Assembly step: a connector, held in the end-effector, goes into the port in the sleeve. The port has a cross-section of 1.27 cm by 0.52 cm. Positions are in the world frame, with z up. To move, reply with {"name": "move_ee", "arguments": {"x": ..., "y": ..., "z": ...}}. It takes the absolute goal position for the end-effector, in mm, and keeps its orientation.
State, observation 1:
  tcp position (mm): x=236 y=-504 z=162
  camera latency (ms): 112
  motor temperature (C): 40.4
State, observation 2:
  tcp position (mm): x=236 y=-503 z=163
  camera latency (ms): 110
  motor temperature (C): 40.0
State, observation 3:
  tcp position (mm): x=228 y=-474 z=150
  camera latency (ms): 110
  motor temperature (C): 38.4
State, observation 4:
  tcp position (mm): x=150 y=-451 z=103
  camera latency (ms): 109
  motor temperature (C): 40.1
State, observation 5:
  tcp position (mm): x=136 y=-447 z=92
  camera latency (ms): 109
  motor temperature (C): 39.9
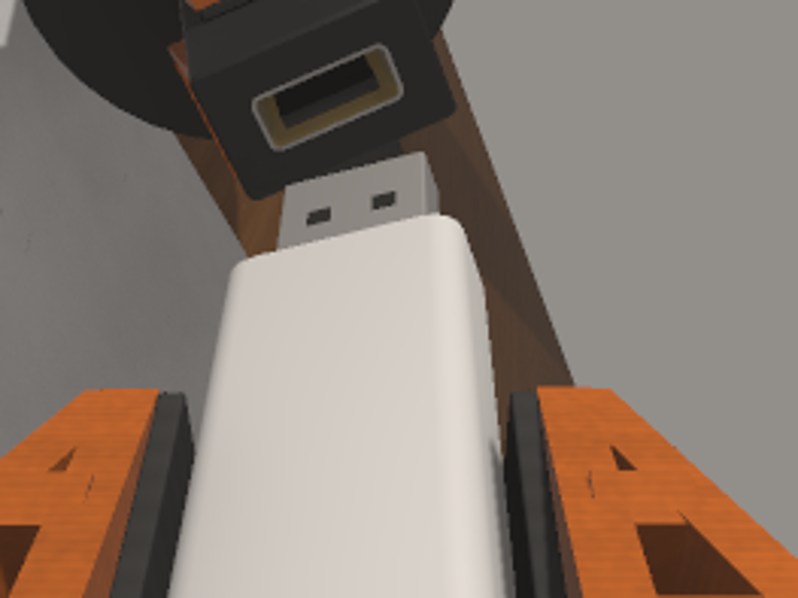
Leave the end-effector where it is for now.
{"name": "move_ee", "arguments": {"x": 136, "y": -447, "z": 92}}
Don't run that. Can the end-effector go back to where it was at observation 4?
{"name": "move_ee", "arguments": {"x": 150, "y": -451, "z": 103}}
